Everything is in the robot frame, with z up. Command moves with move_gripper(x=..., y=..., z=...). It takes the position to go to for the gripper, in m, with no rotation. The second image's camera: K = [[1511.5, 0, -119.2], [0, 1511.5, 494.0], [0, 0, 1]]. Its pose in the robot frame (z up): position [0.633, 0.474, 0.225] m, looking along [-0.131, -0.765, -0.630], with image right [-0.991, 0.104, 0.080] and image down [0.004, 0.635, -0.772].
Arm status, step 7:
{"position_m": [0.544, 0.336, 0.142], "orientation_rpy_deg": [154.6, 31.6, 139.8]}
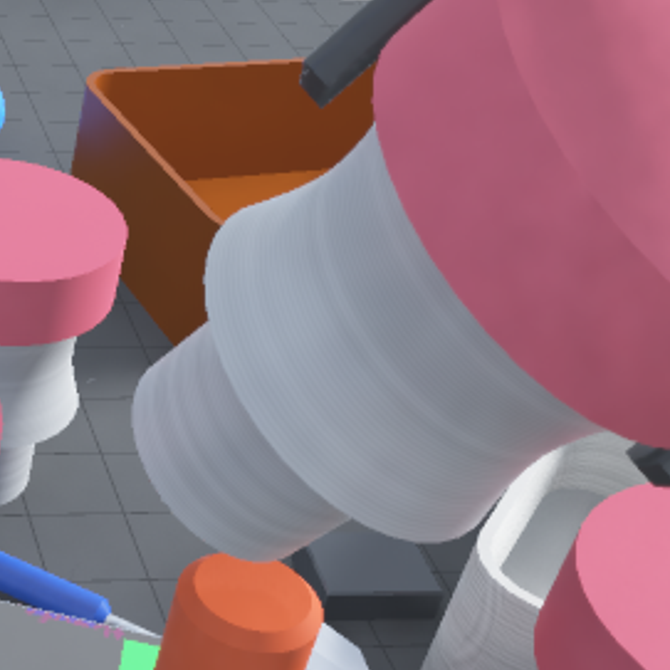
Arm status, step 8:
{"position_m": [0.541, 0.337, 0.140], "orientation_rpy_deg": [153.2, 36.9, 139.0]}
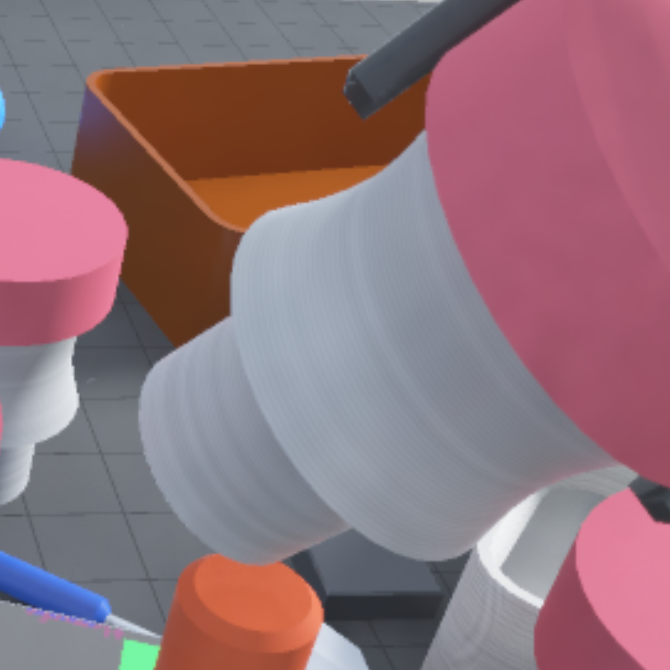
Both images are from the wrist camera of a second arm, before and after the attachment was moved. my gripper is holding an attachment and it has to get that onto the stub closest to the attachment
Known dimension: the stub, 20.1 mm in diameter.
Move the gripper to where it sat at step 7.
move_gripper(x=0.544, y=0.336, z=0.142)
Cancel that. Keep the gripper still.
move_gripper(x=0.541, y=0.337, z=0.140)
